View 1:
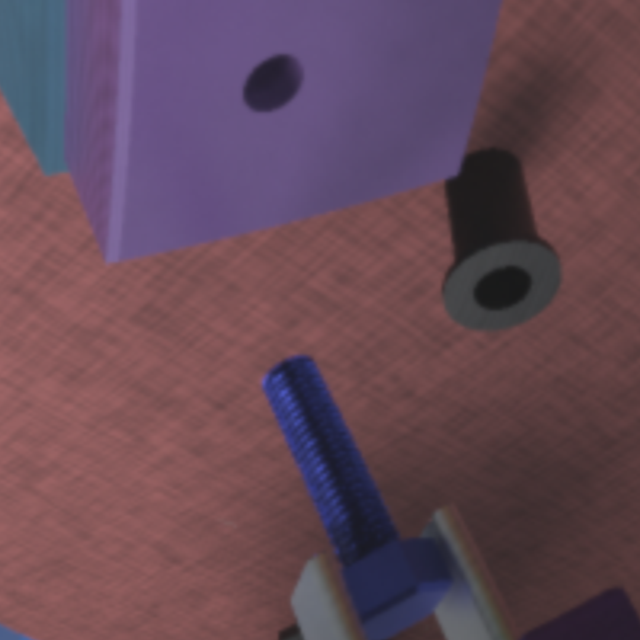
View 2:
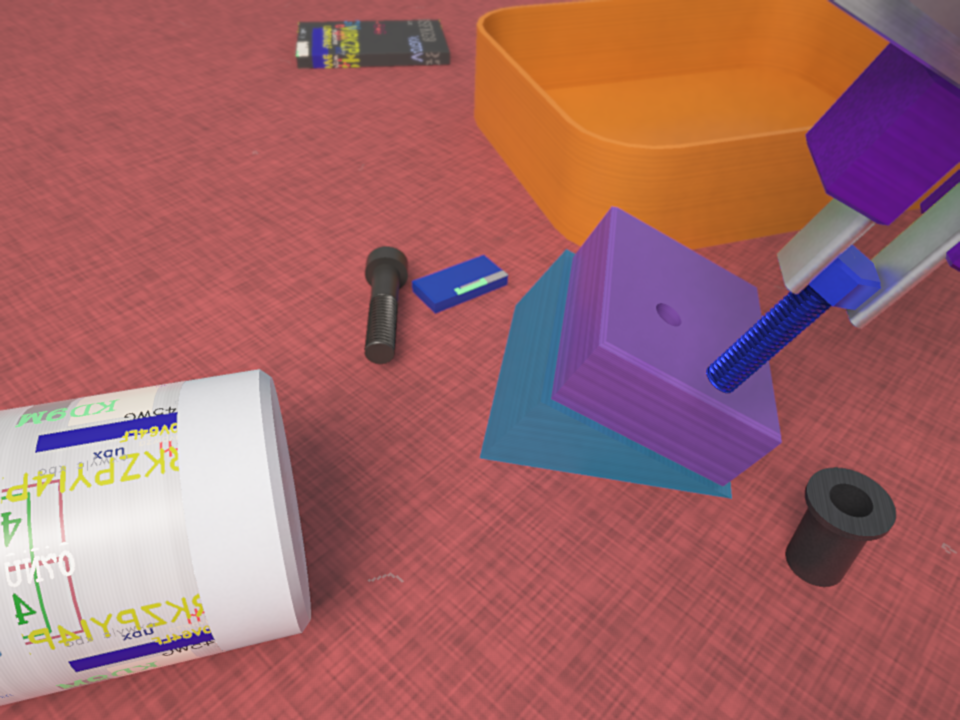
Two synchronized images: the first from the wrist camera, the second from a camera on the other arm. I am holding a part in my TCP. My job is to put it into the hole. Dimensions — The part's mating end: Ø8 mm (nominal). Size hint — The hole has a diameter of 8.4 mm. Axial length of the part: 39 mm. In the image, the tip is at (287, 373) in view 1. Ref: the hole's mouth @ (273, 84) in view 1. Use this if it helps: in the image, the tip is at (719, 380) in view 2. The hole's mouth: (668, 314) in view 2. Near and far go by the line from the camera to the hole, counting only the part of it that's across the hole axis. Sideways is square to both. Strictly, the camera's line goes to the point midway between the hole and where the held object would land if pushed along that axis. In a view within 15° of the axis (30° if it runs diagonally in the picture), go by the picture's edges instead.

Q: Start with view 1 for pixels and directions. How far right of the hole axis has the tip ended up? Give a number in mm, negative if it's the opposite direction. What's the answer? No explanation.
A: -17.1

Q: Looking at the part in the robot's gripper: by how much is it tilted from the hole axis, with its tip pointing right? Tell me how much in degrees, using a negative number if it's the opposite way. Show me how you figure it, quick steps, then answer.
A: Tip at (287, 373)
30 mm back along its center line: (372, 554)
If it were straight, that would be at (372, 553)
The difference has a component of 1.1 px left
At about 8.74 px/mm, that's 1.1 / 8.74 = 0.1 mm
Its back end leans asin(0.1 / 30) = 0° that way
=> 0

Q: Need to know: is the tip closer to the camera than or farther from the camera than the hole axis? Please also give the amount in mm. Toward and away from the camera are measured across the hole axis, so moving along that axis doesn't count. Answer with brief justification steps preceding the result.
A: View 1: tip at (287, 373), hole at (273, 84)
View 2: tip at (719, 380), hole at (668, 314)
Let g be the gap along the axis, d the offset away from view 1's camera, and s the offset to the right in view 1
s ≈ -17.1 mm
In view 1 it looks 33.5 mm out along the axis: 0.7 g + 0.71 d + 0.07 s = 33.5
In view 2 it looks -3.3 mm out along the axis: 0.87 g - 0.28 d + 0.4 s = -3.3
Solving: g = 15.0 mm, d = 34.1 mm
=> farther, 34.1 mm
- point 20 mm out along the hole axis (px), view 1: (347, 186)
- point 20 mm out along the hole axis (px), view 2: (716, 264)
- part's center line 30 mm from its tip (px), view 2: (818, 291)
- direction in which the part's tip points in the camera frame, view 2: [-0.45, 0.61, 0.66]
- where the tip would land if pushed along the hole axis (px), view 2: (677, 417)
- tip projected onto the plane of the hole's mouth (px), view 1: (249, 296)
